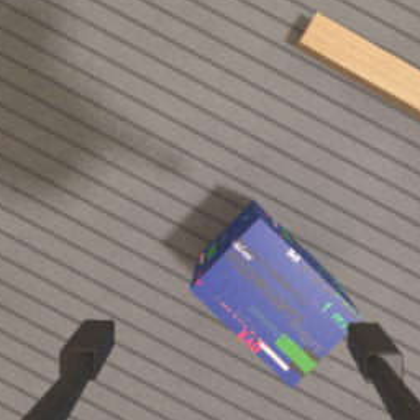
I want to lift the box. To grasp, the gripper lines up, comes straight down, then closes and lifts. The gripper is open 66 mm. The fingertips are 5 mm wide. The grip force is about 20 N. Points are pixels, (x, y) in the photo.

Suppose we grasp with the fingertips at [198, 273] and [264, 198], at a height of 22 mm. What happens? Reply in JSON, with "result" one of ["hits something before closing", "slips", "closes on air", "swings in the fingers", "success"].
{"result": "success"}
